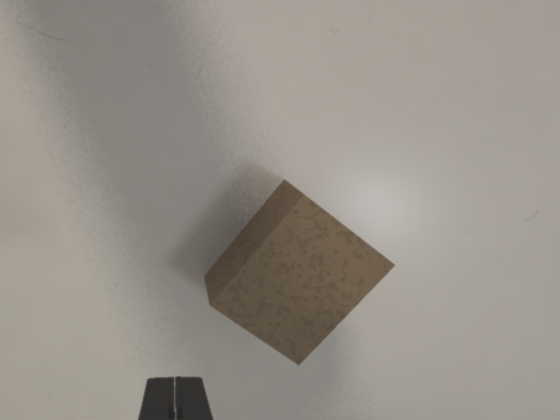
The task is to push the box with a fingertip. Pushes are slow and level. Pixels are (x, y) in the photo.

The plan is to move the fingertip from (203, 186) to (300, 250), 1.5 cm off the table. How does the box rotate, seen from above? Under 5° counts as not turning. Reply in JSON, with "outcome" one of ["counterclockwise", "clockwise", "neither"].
{"outcome": "clockwise"}

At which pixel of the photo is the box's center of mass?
(291, 271)

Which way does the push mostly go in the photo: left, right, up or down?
right
